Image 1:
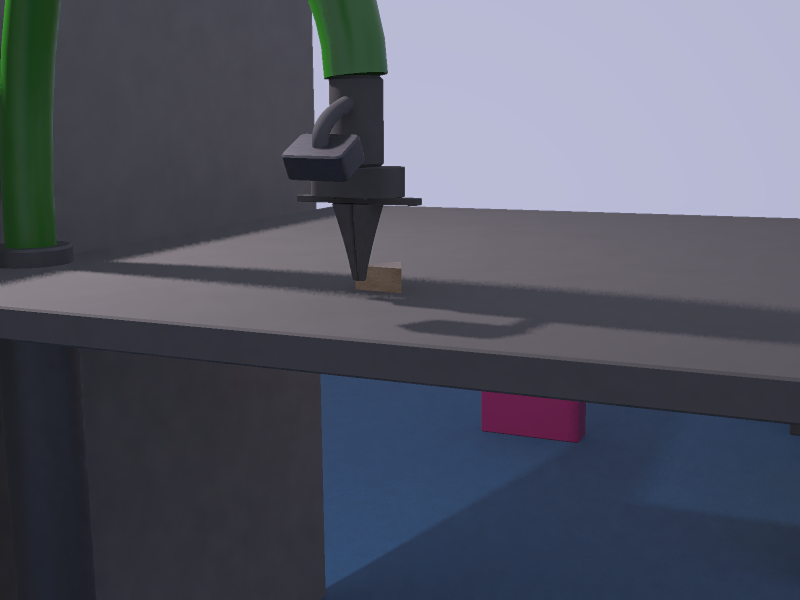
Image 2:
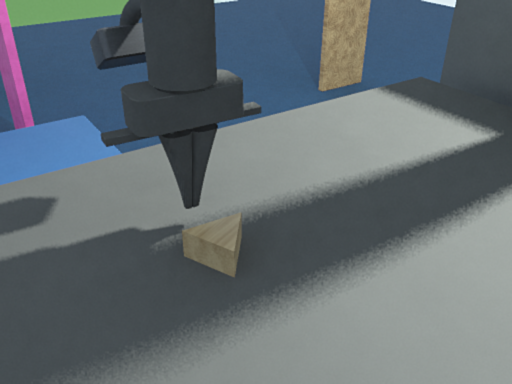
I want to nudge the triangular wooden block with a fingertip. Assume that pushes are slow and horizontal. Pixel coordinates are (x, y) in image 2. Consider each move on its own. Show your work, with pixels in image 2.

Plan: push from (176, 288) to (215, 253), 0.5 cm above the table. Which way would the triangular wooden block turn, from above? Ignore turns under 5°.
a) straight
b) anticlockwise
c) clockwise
Center of mass: (219, 243)
The line of the push goes through the center of mass.
That leaves almost no lever to turn it.
Answer: a

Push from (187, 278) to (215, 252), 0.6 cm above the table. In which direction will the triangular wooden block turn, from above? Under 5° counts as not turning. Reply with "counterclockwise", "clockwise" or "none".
Center of mass: (219, 243)
The line of the push goes through the center of mass.
That leaves almost no lever to turn it.
Answer: none

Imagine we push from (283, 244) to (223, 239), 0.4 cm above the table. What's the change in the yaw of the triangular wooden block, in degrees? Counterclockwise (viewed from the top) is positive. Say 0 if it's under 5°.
Center of mass: (219, 243)
Looking along the push, its line passes 1.4 cm right of the center of mass.
Pushing on the right turns it counterclockwise.
Answer: 43
